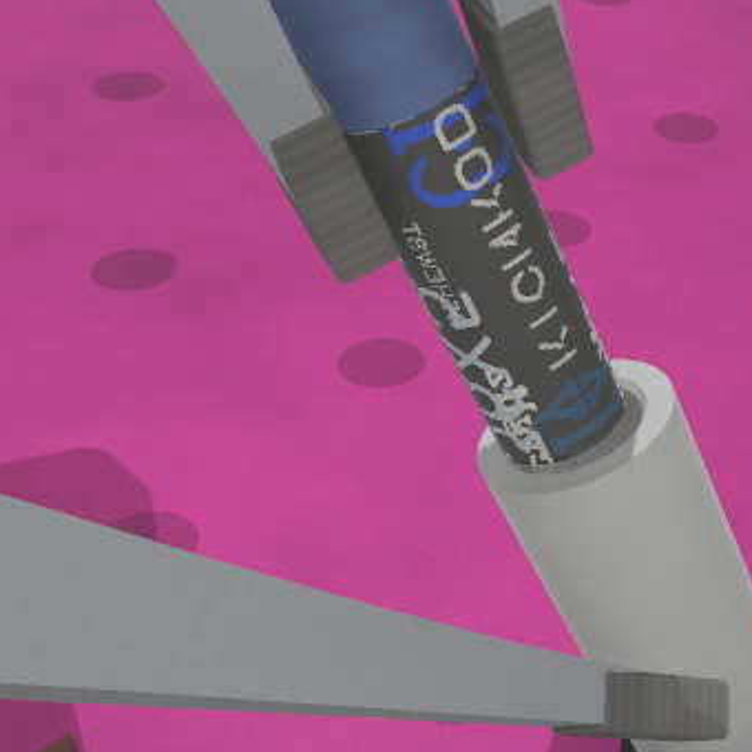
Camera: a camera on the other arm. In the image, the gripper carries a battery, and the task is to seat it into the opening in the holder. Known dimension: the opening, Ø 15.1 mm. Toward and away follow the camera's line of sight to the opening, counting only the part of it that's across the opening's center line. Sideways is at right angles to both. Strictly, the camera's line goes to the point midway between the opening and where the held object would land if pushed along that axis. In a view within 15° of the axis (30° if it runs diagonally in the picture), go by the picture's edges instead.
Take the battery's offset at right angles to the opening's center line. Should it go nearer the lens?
No

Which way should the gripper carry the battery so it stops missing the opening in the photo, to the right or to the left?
It should carry it to the right.

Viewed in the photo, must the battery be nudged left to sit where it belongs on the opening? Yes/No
No
